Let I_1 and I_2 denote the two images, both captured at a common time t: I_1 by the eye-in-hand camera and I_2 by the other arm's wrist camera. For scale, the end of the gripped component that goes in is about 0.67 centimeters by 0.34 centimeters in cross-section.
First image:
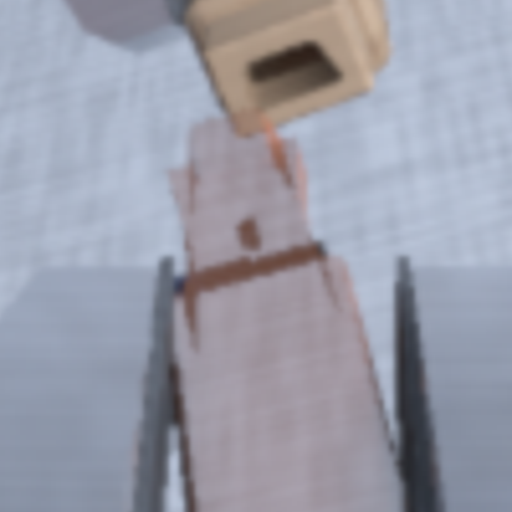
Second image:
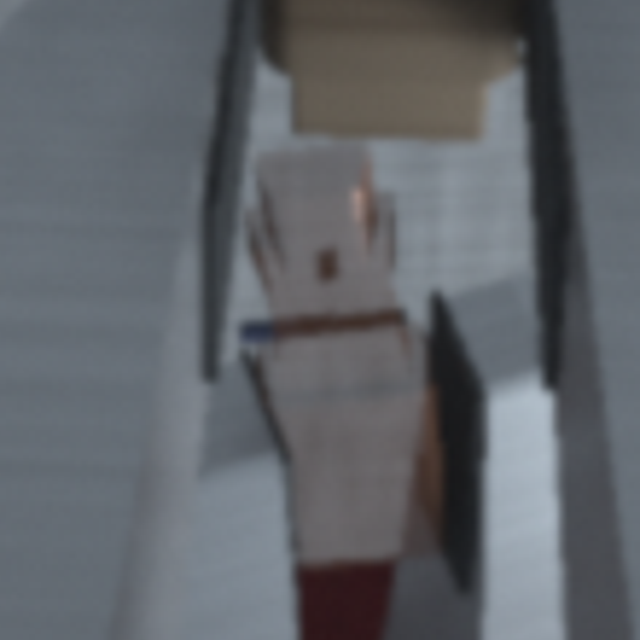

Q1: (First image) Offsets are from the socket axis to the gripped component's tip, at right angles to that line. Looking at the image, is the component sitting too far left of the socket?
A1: Yes

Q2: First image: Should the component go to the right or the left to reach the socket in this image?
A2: The right

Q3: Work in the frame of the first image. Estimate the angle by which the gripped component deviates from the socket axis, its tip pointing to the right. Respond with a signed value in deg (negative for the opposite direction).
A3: -5

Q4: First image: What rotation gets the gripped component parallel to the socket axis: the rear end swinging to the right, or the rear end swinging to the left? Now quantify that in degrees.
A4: Left, 5°

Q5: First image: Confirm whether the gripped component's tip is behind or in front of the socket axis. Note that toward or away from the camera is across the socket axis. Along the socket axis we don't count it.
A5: Behind

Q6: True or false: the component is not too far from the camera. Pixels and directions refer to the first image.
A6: False

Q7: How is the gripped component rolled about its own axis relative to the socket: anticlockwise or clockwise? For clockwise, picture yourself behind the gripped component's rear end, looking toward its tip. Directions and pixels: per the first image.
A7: Clockwise

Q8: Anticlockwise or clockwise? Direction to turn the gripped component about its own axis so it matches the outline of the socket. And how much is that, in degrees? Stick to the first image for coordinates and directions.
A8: Anticlockwise, 7°

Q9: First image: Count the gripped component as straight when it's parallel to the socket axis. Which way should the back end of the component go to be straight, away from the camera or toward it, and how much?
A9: Toward the camera, 2 degrees.

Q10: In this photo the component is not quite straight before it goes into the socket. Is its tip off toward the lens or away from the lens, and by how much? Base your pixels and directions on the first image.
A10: Toward the lens, 2°

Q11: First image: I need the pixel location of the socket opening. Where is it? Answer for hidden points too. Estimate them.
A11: (288, 74)

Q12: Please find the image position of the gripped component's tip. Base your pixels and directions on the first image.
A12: (230, 137)

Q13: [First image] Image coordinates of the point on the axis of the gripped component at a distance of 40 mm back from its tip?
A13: (285, 444)

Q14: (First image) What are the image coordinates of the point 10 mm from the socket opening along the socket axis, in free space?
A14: (288, 126)

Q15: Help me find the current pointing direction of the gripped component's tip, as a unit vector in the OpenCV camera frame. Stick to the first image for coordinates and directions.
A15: [-0.08, -0.36, 0.93]

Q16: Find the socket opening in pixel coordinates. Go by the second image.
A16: (389, 90)

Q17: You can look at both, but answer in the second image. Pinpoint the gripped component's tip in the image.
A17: (312, 170)

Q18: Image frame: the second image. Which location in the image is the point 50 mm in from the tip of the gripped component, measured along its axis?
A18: (367, 512)

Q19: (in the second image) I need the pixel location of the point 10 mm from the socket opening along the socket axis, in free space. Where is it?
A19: (386, 191)

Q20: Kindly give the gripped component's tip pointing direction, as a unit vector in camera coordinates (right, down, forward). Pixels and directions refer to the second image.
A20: [-0.05, -0.64, -0.76]

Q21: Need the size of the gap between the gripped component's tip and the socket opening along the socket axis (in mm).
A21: 8.1 mm

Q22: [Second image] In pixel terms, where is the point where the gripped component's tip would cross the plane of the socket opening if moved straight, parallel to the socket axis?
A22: (311, 88)

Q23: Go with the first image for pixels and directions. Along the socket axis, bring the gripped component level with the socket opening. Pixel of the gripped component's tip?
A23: (232, 95)
